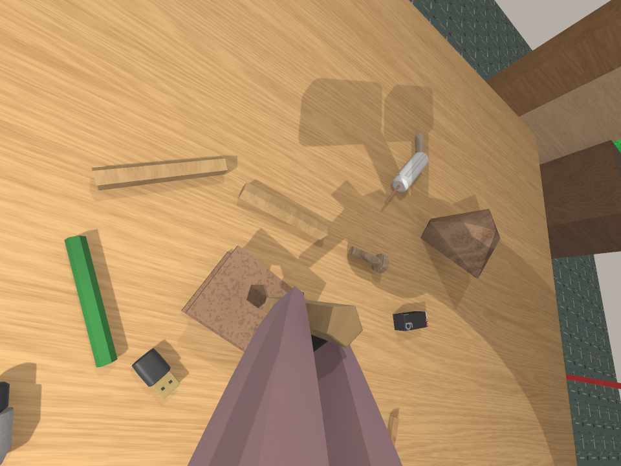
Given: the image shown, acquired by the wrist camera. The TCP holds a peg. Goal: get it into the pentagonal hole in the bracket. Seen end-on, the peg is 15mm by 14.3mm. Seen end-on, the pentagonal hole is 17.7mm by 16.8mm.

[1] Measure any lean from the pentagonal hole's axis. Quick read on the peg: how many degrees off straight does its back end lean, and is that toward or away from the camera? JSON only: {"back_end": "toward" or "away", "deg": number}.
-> {"back_end": "toward", "deg": 7.4}
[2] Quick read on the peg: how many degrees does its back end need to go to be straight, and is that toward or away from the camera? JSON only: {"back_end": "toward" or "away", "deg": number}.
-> {"back_end": "away", "deg": 7.4}
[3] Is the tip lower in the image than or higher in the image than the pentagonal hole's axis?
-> Lower
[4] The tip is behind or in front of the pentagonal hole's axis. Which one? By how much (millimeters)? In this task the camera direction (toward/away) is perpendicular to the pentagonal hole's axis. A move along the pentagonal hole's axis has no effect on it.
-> 1.9 mm behind
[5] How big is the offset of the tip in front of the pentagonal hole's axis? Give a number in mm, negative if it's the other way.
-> -1.9
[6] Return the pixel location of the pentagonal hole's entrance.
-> (258, 295)
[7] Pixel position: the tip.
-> (273, 307)
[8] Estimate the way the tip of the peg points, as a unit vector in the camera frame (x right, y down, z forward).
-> [-0.40, 0.17, 0.90]
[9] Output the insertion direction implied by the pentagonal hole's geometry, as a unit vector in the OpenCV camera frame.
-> [-0.51, 0.21, 0.83]
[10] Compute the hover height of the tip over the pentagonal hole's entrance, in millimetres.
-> 22.6
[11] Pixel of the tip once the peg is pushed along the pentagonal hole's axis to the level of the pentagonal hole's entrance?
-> (260, 306)
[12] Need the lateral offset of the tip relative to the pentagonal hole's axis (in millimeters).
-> 8.4
